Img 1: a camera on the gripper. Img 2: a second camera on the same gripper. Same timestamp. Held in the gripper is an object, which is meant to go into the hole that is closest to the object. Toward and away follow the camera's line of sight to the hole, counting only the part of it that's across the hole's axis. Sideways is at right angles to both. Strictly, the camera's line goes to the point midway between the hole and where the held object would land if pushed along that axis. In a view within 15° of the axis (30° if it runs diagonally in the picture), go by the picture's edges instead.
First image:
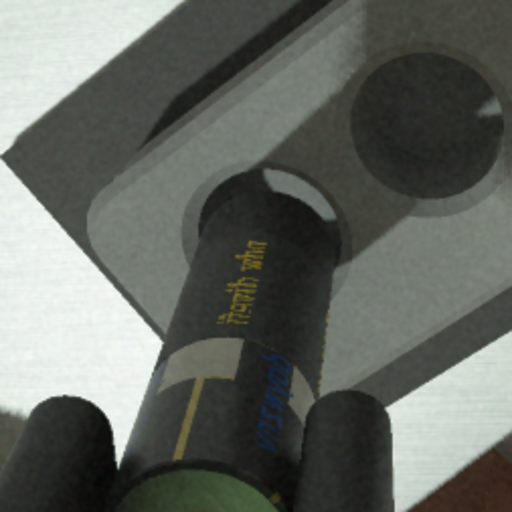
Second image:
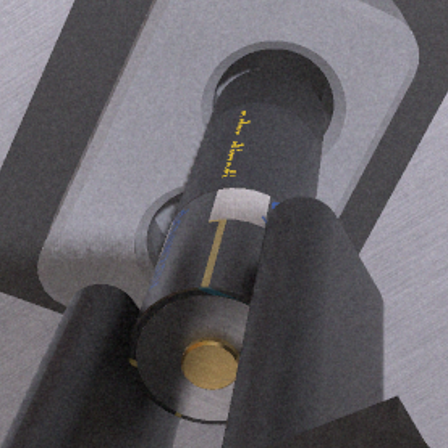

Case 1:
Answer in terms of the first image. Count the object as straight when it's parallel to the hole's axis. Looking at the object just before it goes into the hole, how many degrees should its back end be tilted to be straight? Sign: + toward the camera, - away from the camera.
-4°

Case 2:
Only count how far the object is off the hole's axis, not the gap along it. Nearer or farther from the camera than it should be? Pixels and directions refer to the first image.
nearer

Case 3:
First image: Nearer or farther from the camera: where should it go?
farther

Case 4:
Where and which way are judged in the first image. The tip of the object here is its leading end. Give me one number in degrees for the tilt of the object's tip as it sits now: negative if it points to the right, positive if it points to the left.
+7°

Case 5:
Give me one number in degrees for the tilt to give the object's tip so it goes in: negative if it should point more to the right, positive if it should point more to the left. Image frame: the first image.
-7°

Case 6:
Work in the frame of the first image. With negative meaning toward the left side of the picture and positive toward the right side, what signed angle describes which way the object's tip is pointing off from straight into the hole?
-7°

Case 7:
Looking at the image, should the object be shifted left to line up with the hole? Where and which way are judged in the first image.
Yes
